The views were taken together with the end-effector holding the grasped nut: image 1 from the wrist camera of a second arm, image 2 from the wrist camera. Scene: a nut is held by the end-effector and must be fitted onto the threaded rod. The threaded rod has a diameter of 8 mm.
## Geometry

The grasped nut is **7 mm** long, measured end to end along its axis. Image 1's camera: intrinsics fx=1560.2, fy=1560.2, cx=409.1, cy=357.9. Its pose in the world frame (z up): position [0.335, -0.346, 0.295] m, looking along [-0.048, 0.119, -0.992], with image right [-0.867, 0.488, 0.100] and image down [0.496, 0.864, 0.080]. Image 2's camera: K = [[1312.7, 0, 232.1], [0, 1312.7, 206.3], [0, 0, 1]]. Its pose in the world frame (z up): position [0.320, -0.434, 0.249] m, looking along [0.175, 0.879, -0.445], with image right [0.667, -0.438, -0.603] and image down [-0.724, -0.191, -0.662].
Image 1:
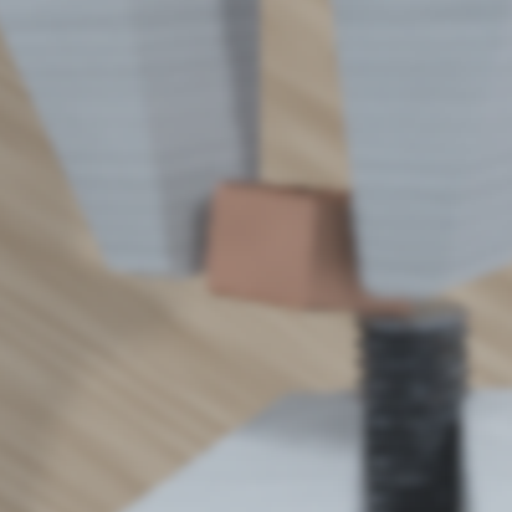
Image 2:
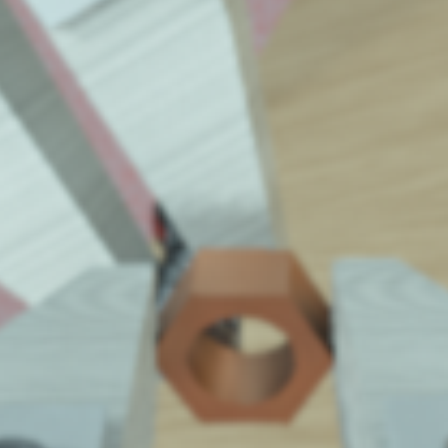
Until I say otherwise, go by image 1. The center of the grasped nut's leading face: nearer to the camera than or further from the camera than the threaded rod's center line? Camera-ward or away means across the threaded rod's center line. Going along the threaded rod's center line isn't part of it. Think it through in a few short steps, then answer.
Image 1: leading end at (311, 298), threaded rod at (411, 308)
Image 2: leading end at (247, 311), threaded rod at (194, 355)
Let g be the gap along the axis, d the offset away from image 1's camera, and s the offset to the right in image 1
s ≈ -6.5 mm
In image 1 it looks 0.8 mm out along the axis: 0.98 g + 0.2 d + 0.01 s = 0.8
In image 2 it looks 4.1 mm across the axis (right is positive): 0.62 d - 0.79 s = 4.1
Solving: g = 1.2 mm, d = -1.7 mm
So: Nearer
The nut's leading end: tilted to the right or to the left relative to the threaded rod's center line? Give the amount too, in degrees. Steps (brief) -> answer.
Leading end at (311, 298)
10 mm back along its center line: (327, 142)
If it were straight, that would be at (307, 141)
The difference has a component of 19.7 px to the right
At about 15.86 px/mm, that's 19.7 / 15.86 = 1.2 mm
Its rear end leans asin(1.2 / 10) = 7° that way, so its leading end points to the left
So: 7 deg left
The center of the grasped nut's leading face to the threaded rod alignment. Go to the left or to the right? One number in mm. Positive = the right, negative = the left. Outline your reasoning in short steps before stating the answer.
Leading end at (311, 298), threaded rod at (411, 308)
Gap along the axis ≈ 1.2 mm
Pushed straight on, it lands at (312, 315)
Its miss has a component of 100.1 px to the left
Scale that way ≈ 15.37 px/mm
Offset = 100.1 / 15.37 = 6.5 mm
So: 6.5
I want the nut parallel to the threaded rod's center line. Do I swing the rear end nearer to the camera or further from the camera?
Nearer
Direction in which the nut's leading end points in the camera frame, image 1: [-0.11, 0.98, 0.15]
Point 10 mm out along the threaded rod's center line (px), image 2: (189, 420)
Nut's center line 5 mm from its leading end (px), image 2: (243, 347)
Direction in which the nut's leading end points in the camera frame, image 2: [0.08, -0.52, 0.85]
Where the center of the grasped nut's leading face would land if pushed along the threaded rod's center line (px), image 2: (247, 304)
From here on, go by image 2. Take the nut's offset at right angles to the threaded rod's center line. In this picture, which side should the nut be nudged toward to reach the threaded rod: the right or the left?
It should be nudged toward the left.
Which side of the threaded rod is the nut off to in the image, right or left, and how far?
Right, 4.3 mm
